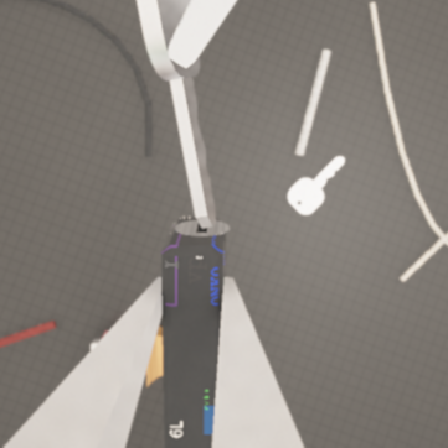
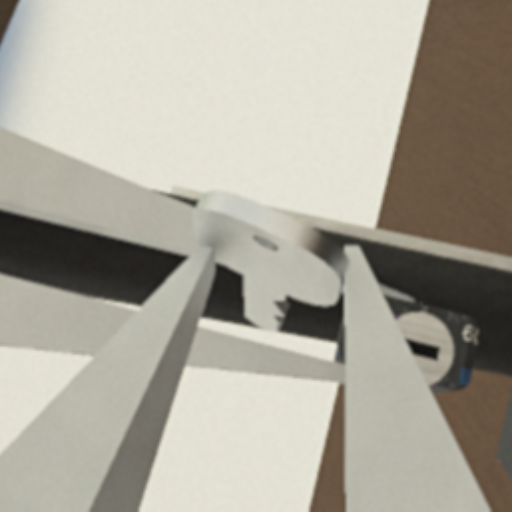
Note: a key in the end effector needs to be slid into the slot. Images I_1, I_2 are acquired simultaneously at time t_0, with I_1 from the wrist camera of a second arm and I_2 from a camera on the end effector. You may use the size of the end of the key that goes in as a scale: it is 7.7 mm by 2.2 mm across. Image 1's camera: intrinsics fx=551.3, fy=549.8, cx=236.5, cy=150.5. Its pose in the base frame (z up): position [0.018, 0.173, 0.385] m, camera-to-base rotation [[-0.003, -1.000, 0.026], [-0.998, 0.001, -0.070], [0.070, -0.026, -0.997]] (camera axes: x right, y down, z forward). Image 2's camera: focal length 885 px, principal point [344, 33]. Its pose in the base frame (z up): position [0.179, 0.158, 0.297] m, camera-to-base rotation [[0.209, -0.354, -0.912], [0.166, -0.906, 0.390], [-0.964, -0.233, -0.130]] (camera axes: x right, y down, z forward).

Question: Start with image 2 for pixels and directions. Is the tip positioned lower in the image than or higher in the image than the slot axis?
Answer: Higher
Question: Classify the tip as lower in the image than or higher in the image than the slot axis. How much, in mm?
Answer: Higher, 3.8 mm
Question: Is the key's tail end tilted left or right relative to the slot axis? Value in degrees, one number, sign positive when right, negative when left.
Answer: 3
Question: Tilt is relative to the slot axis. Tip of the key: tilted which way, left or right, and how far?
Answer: 3° to the left
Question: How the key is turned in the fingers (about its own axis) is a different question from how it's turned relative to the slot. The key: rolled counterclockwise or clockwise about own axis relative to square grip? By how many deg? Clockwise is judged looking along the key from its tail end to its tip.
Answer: Clockwise, 23 degrees
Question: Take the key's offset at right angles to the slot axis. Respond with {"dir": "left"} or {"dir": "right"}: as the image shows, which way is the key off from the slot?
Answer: {"dir": "left"}
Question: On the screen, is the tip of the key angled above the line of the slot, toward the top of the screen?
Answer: No
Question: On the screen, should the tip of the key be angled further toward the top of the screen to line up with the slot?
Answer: Yes
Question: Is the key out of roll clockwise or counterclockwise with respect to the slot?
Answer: Clockwise
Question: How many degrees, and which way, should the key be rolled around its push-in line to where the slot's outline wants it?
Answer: 10° counterclockwise.
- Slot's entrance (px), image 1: [202, 227]
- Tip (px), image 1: [209, 225]
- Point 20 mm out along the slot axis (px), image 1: [202, 148]
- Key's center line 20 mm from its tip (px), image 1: [190, 125]
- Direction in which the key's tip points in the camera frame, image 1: [0.17, 0.98, 0.14]
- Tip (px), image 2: [266, 323]
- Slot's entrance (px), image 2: [418, 348]
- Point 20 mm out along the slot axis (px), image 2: [430, 341]
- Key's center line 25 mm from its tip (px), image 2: [268, 282]
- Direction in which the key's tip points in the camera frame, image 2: [-0.09, 0.54, 0.84]
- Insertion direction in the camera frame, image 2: [-0.03, 0.39, 0.92]
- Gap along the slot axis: 9.4 mm
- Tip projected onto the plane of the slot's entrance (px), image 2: [268, 328]
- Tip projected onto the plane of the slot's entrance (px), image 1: [208, 271]
